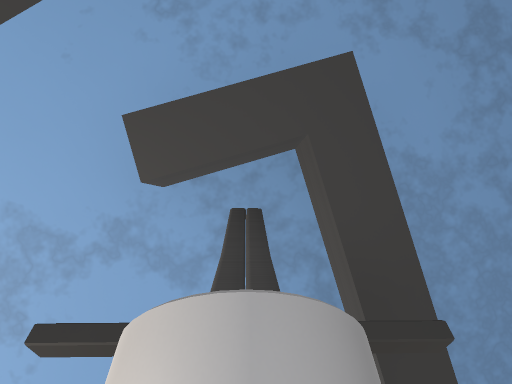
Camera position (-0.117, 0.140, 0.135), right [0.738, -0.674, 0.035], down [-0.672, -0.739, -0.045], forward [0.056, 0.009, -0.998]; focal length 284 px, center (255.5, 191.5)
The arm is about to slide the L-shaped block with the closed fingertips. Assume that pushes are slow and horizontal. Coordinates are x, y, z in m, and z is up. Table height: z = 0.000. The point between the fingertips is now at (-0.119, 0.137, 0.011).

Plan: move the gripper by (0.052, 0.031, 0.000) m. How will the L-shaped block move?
It slides, and turns clockwise by about 20° (seen from above).
